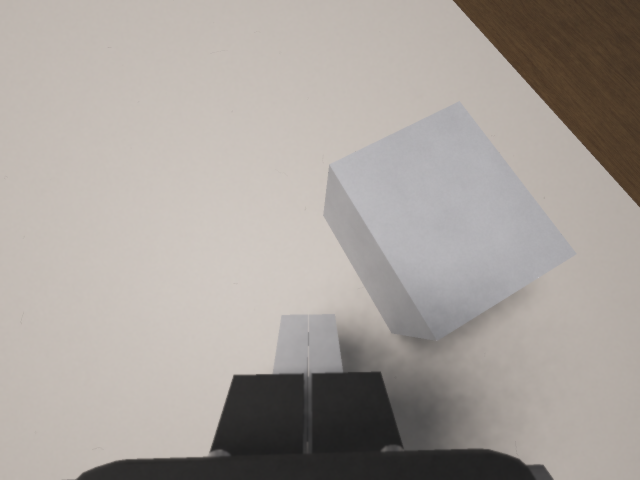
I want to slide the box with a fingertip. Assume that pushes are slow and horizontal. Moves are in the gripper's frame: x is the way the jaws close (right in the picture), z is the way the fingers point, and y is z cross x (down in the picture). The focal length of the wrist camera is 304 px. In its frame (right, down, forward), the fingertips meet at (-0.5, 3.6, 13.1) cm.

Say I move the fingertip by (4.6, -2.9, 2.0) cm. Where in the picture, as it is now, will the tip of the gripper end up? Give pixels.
(406, 243)

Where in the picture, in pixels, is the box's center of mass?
(421, 230)

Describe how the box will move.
It slides along with almost no turn.
